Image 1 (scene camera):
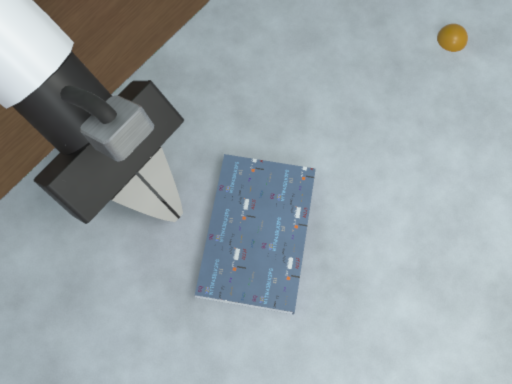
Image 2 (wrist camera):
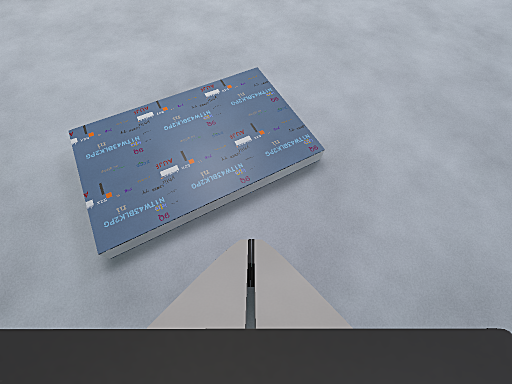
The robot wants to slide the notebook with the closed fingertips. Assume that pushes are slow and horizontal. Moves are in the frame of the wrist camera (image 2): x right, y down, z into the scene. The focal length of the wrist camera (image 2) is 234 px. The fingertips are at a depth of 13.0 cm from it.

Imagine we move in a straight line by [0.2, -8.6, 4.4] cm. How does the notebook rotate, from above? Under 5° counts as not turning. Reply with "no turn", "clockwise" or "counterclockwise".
counterclockwise

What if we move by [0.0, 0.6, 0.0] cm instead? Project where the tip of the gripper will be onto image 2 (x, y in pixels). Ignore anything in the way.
[251, 261]

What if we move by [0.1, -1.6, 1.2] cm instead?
[253, 217]

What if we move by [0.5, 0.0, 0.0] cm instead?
[260, 249]

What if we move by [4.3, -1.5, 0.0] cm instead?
[328, 221]
